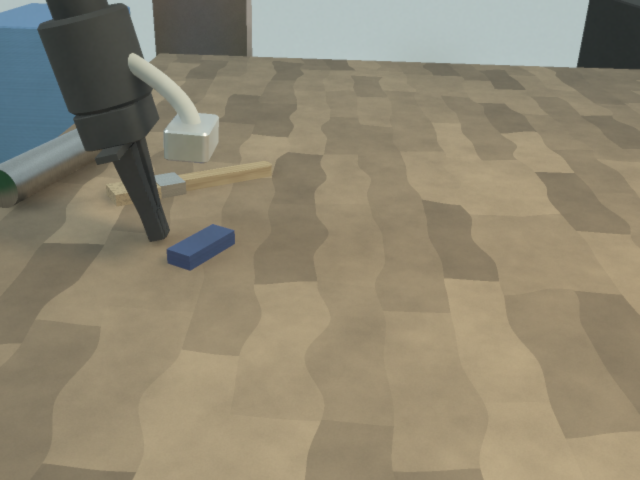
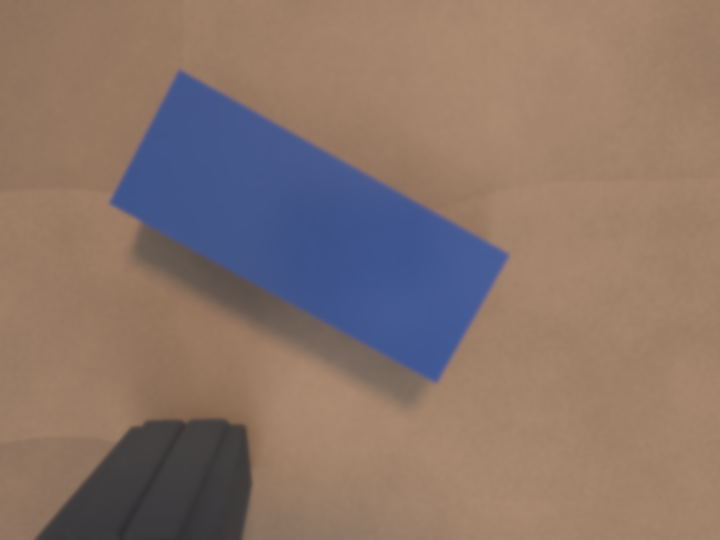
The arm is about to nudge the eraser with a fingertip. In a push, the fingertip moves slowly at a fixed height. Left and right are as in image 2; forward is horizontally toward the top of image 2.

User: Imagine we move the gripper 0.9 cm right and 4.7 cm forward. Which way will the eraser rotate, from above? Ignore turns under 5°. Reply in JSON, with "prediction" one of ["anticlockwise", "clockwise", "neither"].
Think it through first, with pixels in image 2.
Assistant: The push goes from (192, 457) to (241, 194).
In image 2, it goes mostly up.
The center of mass is at (314, 230).
The push's line passes left of the center of mass.
Pushing up, left of the center of mass, turns it clockwise.
Answer: {"prediction": "clockwise"}

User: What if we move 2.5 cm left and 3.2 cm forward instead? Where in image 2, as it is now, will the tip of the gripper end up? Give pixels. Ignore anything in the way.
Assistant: (45, 279)

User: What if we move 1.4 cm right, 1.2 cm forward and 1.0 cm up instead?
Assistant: (257, 411)
